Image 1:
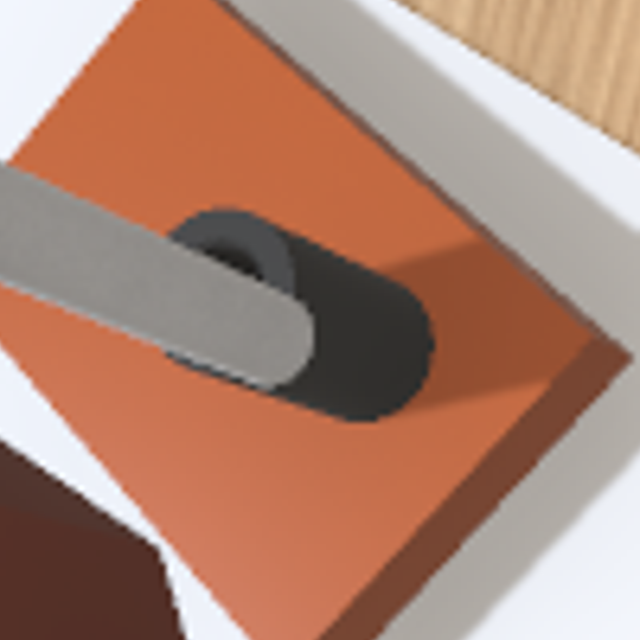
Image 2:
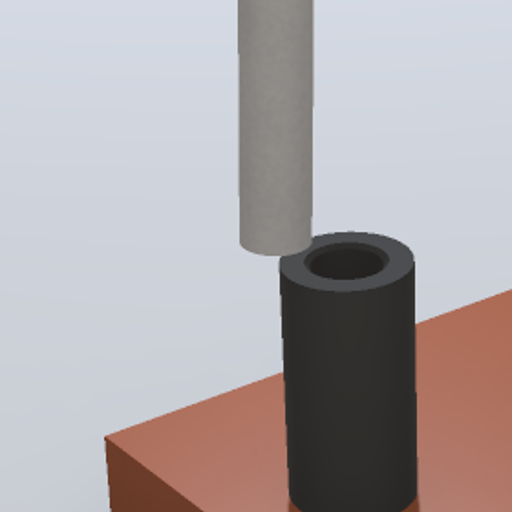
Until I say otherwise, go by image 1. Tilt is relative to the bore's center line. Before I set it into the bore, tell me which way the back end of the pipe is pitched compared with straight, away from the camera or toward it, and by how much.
Away from the camera by 2°
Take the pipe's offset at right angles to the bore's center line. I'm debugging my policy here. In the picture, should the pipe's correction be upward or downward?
Upward
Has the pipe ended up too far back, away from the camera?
No
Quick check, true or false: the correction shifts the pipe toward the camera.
False
